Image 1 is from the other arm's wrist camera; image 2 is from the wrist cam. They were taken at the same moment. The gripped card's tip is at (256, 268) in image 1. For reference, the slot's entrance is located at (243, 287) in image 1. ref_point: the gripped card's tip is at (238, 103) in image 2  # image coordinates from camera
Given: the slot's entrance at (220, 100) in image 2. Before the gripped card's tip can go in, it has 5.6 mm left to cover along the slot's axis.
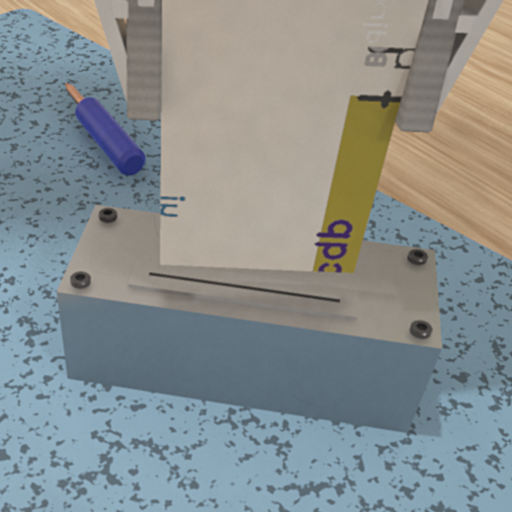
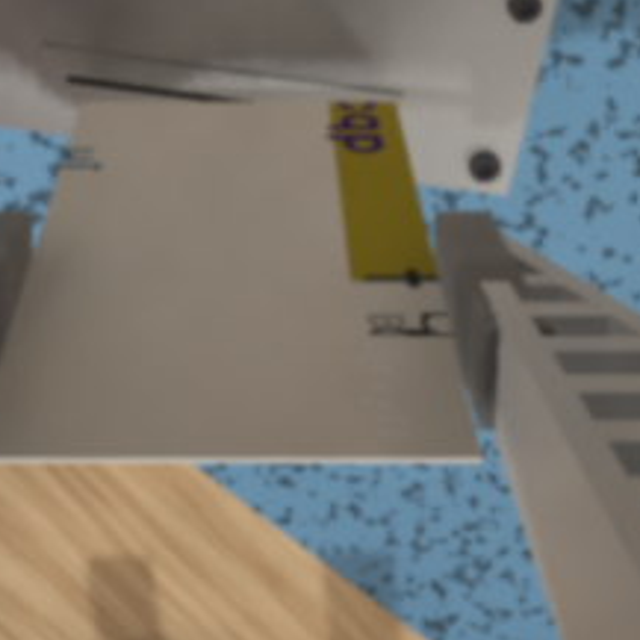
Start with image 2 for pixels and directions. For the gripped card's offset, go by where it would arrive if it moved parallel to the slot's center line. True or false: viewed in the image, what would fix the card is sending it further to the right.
False
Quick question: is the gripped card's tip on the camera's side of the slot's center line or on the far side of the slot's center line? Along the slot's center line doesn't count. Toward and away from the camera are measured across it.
camera's side
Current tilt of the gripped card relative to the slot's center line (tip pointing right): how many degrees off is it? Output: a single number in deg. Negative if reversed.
0
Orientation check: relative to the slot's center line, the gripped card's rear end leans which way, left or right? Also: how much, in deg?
0°
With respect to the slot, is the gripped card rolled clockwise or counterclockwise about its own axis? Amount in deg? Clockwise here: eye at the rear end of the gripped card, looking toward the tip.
9° counterclockwise
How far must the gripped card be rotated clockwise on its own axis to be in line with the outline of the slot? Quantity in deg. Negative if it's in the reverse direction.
9
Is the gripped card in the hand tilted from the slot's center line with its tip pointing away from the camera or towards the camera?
towards
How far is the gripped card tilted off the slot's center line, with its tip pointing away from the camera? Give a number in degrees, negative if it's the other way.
-2
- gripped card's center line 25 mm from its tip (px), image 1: (266, 195)
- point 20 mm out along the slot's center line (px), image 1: (249, 230)
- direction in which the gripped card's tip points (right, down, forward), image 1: [-0.03, 0.66, 0.75]
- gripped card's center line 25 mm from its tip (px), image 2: (236, 175)
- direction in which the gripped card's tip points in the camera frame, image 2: [0.00, -0.40, 0.92]
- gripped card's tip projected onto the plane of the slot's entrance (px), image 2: (239, 90)
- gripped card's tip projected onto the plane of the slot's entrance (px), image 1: (254, 283)
